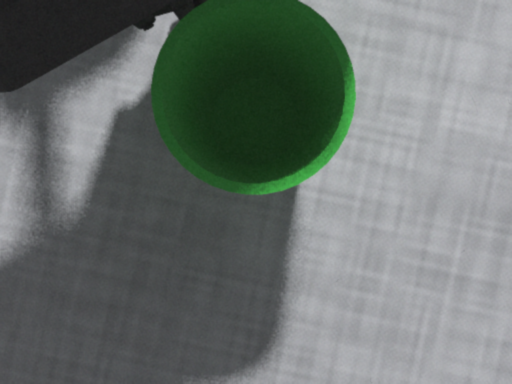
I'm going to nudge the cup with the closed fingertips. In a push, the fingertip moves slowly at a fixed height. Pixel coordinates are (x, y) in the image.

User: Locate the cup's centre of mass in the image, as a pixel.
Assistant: [253, 110]
